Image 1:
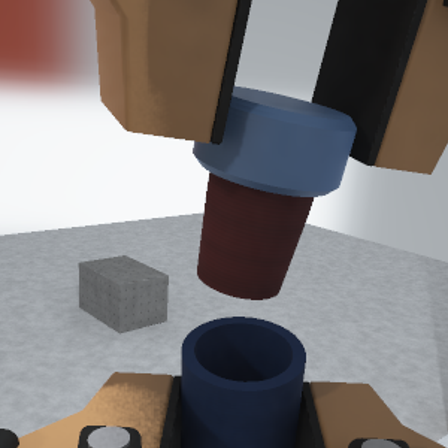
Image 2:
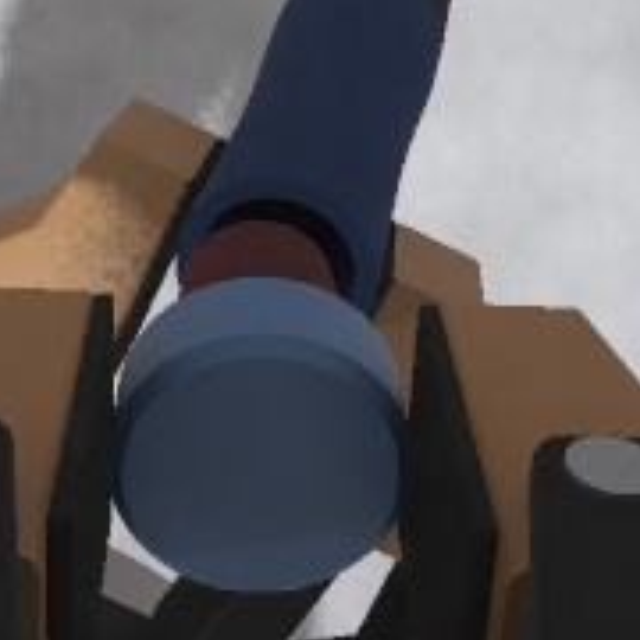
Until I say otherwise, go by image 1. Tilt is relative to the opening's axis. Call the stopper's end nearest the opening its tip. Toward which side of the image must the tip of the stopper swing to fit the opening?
Right
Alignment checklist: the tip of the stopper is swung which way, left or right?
left
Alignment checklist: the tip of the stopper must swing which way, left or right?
right
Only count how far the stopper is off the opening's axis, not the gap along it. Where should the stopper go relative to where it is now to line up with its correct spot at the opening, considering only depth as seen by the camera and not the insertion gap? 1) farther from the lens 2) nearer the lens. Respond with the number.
2
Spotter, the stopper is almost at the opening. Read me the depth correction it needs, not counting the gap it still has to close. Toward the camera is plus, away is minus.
+3 mm
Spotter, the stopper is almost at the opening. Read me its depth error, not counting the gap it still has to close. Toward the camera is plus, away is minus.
-3 mm
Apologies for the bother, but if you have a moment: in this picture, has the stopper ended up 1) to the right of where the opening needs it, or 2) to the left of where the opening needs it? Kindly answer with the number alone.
2
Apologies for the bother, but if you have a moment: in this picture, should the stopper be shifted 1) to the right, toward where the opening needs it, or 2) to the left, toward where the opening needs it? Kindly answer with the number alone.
1
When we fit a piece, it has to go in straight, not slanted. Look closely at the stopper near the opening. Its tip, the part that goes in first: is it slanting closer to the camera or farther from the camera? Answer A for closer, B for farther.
A
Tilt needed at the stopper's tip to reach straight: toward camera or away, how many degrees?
Away, 5°
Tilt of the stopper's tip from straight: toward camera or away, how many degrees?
Toward, 5°
